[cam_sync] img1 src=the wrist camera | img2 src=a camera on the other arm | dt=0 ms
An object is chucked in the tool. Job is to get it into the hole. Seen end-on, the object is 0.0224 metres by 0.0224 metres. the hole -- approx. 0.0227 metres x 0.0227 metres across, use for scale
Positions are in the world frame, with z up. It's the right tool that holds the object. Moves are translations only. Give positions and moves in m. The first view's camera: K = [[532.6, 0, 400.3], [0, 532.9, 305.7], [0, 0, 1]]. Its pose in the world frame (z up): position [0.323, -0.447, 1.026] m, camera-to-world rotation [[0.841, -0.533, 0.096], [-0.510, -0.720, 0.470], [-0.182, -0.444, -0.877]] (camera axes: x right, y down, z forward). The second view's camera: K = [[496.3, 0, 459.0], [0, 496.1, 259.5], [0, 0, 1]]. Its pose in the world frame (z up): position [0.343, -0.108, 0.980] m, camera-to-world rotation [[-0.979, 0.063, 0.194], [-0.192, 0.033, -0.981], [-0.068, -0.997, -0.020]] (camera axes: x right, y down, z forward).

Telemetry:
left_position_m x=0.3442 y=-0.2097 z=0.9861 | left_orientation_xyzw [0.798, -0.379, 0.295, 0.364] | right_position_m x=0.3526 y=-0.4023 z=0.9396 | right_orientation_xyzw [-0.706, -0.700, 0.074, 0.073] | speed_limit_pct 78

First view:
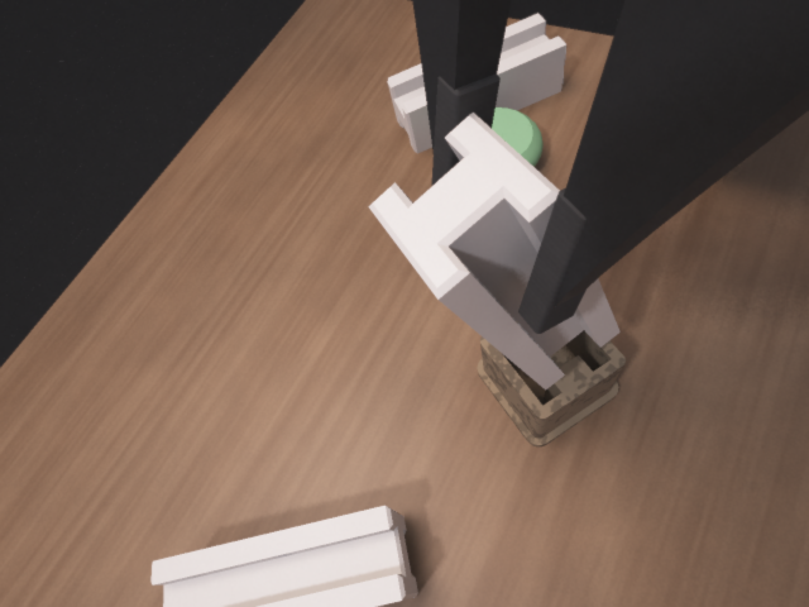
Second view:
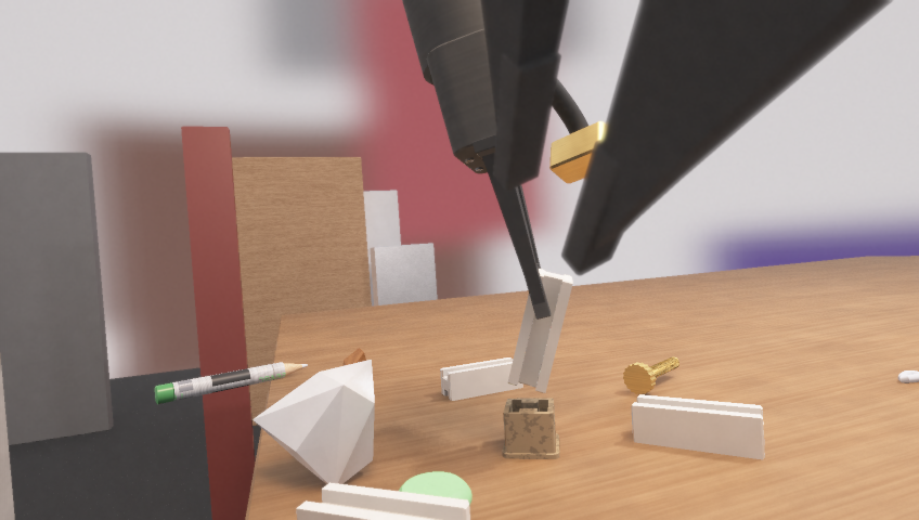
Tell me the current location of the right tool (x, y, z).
x=0.3526 y=-0.4023 z=0.9396
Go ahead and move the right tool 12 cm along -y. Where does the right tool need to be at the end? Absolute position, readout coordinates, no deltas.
x=0.3526 y=-0.5223 z=0.9396
